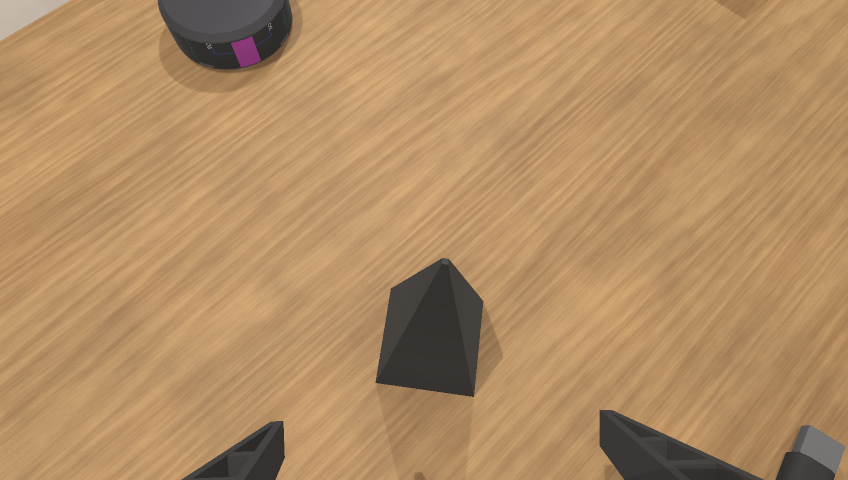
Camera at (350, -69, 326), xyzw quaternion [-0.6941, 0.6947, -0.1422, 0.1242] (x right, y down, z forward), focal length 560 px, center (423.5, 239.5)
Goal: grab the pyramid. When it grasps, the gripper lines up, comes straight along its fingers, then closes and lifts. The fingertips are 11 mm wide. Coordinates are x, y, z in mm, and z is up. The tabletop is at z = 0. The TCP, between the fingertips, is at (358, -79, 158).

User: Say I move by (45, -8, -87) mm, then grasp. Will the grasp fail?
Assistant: No.

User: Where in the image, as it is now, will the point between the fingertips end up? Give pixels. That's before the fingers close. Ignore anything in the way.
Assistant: (448, 338)

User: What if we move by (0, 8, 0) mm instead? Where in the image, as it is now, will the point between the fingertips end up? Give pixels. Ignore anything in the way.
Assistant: (416, 433)

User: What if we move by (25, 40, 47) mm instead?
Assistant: (272, 304)
